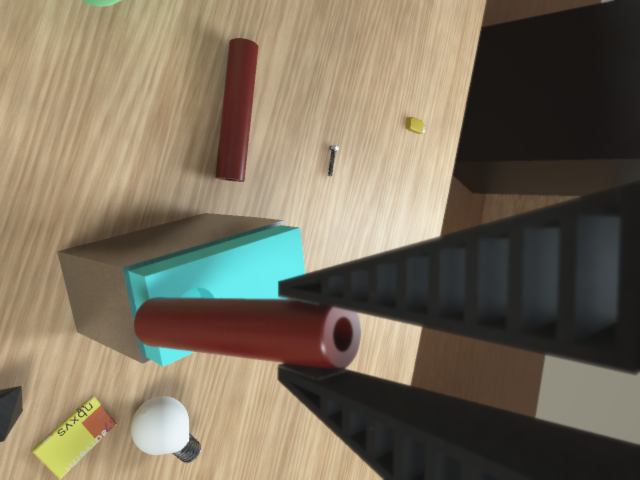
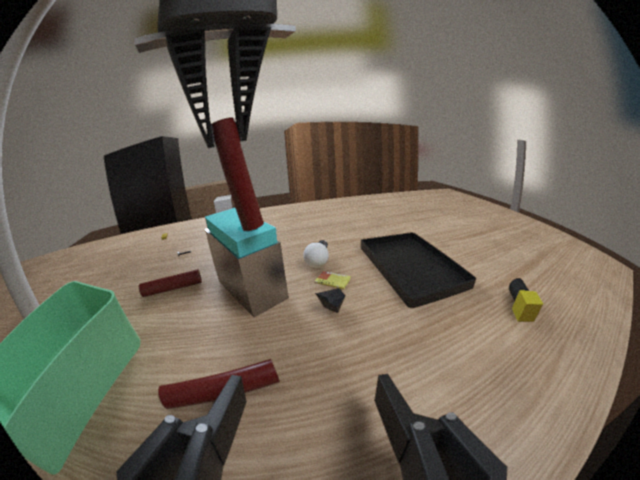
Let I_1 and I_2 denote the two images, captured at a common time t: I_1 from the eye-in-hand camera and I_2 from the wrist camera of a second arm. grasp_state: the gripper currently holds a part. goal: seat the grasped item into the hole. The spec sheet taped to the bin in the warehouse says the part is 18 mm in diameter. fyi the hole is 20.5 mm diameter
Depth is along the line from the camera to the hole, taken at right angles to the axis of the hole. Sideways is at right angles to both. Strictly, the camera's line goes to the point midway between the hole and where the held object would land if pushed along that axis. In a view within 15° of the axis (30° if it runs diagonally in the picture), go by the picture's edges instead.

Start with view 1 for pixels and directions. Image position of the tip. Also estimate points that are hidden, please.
(156, 321)
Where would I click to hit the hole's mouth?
(196, 311)
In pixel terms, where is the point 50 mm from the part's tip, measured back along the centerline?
(251, 328)
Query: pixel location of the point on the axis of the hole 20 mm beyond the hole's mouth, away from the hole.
(223, 322)
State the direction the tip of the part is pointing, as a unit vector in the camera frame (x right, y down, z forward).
[-0.79, 0.07, 0.61]
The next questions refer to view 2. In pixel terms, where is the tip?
(253, 226)
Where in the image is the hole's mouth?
(249, 227)
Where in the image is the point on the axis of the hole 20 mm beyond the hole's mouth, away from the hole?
(246, 205)
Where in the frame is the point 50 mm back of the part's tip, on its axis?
(233, 164)
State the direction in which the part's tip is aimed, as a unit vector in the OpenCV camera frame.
[0.21, 0.88, 0.42]
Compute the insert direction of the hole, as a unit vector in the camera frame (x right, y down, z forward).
[0.01, 0.90, 0.44]
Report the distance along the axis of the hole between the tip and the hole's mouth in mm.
9.3 mm
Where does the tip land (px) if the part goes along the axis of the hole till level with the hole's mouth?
(254, 237)
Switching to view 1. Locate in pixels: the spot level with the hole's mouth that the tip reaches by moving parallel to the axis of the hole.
(144, 316)
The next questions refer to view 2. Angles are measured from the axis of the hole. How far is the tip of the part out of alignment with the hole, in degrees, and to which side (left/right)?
11 degrees, right
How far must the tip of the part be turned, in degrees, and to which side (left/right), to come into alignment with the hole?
11 degrees, left
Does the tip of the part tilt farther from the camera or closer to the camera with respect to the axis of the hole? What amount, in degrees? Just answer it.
Closer, 4°
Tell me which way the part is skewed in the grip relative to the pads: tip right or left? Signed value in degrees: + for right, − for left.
6
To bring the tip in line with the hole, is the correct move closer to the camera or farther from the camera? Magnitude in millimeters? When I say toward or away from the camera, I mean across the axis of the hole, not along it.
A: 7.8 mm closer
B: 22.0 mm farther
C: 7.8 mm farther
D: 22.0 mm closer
B
